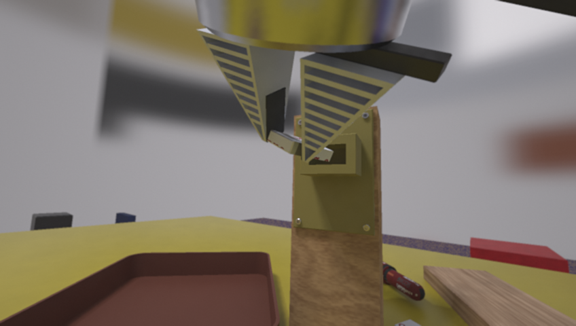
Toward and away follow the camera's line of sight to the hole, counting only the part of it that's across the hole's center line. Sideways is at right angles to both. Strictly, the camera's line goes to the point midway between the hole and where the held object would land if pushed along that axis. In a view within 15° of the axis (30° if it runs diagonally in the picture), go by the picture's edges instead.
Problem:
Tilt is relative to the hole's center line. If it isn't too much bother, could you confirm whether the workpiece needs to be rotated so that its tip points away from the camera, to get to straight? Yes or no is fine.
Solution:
Yes
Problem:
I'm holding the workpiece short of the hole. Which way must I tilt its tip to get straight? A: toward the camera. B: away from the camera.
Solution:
B
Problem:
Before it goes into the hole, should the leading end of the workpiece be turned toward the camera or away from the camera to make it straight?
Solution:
away
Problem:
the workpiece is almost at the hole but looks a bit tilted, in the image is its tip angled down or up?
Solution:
its tip is angled up.
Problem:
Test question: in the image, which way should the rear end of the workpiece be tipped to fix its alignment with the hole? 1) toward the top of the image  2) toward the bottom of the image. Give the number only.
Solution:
1
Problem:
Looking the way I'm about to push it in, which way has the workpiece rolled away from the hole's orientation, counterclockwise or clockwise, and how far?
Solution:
Clockwise, 27°.
